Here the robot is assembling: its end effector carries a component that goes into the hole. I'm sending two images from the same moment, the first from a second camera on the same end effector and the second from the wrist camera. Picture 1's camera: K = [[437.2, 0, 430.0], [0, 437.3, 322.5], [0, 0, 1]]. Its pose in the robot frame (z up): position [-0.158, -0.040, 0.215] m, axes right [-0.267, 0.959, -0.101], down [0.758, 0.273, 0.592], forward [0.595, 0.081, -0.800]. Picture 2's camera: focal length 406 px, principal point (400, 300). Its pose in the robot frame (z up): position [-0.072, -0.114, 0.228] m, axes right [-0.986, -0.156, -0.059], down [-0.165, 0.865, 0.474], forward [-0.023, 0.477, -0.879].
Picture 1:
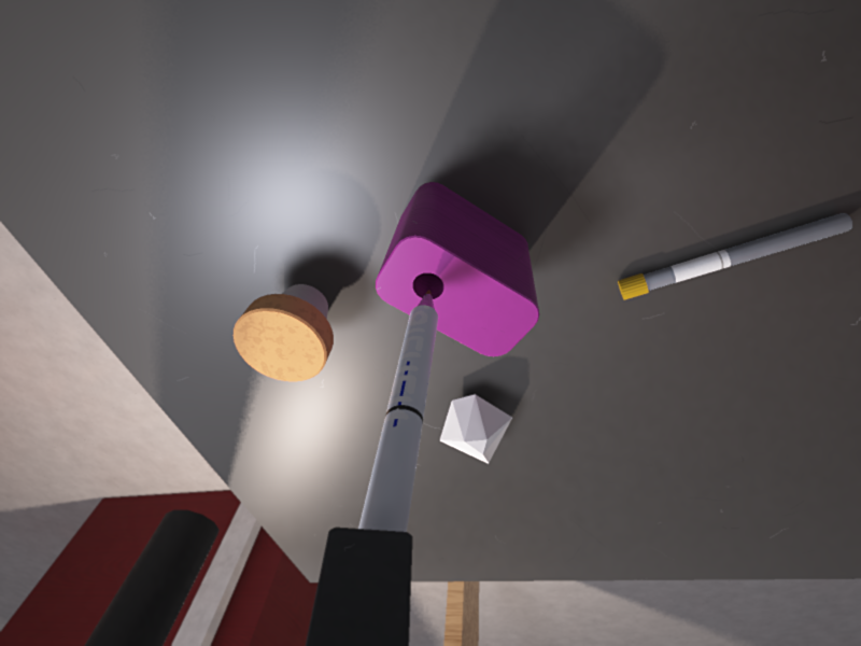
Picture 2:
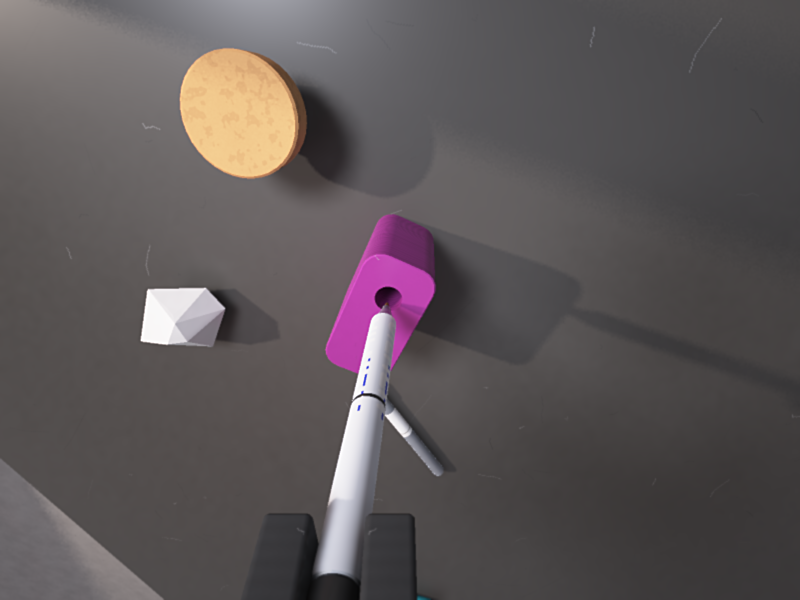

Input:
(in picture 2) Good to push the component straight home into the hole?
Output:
Yes. It's lined up and straight, so slide it straight in.

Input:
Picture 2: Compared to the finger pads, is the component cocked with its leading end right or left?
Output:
Right
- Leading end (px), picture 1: (429, 291)
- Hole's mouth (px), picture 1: (428, 286)
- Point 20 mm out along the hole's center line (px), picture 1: (422, 317)
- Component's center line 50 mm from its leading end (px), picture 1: (410, 386)
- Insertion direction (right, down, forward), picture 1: [0.10, -0.59, 0.80]
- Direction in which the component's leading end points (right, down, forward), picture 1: [0.10, -0.59, 0.80]
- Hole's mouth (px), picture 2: (388, 299)
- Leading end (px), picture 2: (387, 303)
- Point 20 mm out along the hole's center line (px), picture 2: (384, 323)
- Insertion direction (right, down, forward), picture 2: [0.06, -0.47, 0.88]
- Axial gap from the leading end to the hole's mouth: 0.003 m
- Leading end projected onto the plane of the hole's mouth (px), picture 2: (387, 300)
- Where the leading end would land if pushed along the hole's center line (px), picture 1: (429, 287)
